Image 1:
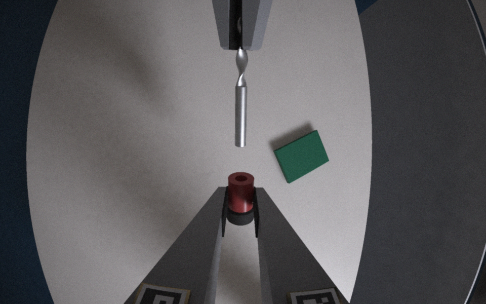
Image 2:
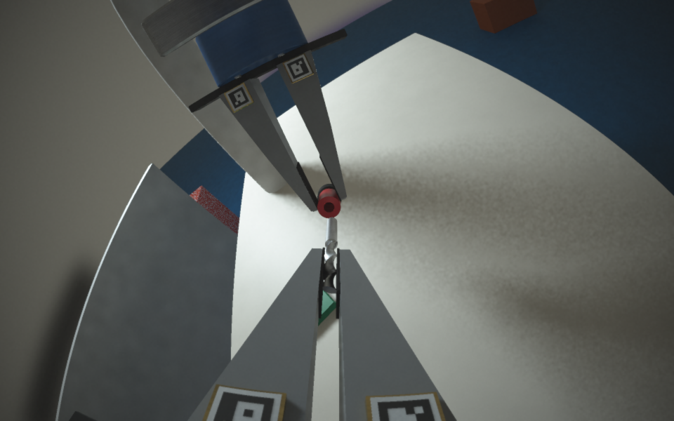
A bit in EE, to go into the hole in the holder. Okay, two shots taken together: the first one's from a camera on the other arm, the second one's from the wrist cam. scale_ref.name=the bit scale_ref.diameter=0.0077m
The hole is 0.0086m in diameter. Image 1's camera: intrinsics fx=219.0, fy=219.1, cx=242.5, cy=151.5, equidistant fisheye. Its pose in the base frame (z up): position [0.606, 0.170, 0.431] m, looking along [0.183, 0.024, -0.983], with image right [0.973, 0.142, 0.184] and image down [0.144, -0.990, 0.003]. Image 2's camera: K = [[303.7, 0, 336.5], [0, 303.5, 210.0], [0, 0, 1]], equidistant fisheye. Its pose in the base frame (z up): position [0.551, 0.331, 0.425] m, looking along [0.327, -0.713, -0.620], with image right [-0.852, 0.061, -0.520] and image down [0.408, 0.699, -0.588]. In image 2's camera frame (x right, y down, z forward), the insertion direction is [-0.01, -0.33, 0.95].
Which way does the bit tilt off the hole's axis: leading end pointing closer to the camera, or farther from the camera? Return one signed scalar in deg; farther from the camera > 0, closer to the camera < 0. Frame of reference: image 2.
1
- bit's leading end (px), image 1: (240, 145)
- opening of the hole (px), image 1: (241, 178)
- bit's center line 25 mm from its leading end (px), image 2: (331, 234)
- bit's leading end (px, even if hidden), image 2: (332, 221)
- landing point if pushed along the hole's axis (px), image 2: (332, 211)
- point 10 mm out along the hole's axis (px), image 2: (328, 211)
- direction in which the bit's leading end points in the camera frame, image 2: [0.00, -0.31, 0.95]
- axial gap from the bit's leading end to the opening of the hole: 23.1 mm
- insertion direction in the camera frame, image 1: [-0.02, 0.92, 0.40]
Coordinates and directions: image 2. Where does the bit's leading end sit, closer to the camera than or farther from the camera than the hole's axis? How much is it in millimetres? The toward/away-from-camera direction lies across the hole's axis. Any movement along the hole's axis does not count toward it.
3.3 mm farther
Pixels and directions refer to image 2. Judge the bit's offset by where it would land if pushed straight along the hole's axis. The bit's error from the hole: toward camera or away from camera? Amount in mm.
Away from camera, 3.3 mm.
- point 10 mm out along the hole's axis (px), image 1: (241, 165)
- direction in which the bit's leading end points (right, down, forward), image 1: [-0.02, 0.91, 0.41]
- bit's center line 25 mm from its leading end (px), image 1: (240, 110)
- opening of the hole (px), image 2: (329, 207)
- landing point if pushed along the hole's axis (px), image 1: (239, 175)
